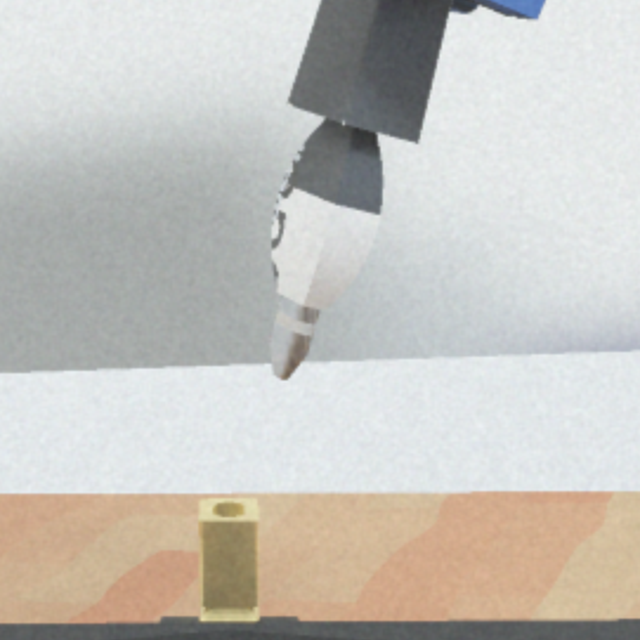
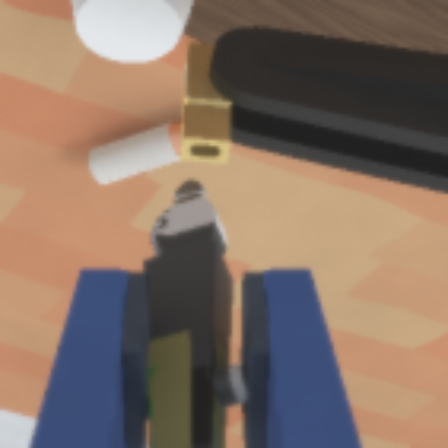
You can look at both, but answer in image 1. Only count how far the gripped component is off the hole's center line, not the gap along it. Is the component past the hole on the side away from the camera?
Yes
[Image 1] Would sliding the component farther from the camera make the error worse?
Yes
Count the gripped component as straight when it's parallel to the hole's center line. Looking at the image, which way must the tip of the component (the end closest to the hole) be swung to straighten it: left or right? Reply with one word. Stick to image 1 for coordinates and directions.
right
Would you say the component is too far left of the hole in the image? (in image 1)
No
